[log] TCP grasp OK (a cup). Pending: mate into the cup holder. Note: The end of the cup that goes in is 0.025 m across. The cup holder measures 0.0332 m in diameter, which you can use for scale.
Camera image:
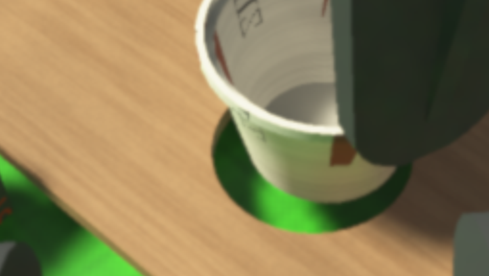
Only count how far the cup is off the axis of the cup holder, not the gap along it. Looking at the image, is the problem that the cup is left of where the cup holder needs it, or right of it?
It's right of it.

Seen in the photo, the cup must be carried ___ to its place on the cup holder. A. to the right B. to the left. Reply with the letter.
B

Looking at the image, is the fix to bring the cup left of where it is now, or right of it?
The fix is to bring it left.

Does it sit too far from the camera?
Yes.

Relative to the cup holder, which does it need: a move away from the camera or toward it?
toward
